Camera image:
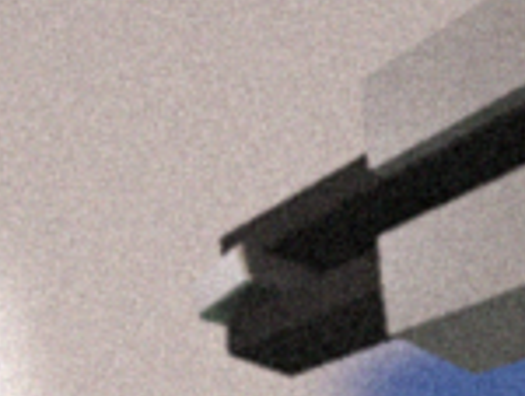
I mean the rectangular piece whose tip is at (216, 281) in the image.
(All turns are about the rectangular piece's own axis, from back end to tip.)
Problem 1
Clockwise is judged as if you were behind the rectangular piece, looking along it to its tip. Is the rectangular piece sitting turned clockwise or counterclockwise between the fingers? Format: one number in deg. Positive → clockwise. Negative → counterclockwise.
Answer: 9.9

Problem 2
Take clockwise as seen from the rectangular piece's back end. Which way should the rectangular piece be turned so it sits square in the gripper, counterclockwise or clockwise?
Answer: counterclockwise
